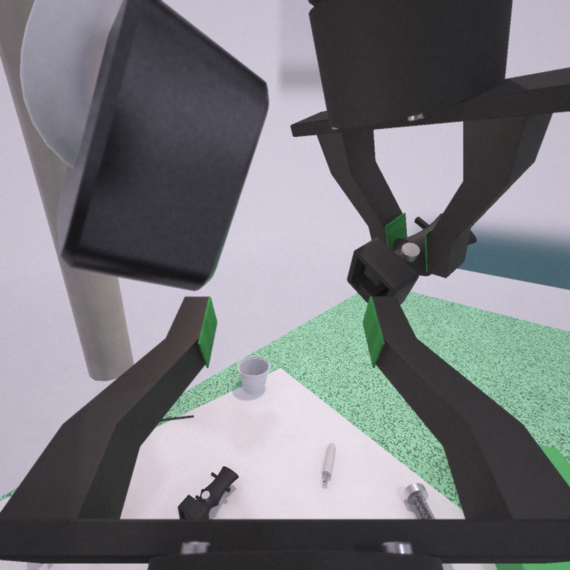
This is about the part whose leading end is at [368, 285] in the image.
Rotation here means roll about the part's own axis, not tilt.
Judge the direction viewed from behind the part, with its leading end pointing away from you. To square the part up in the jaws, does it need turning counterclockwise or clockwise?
Clockwise

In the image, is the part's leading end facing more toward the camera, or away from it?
Toward

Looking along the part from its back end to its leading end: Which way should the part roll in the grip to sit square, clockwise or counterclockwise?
Clockwise
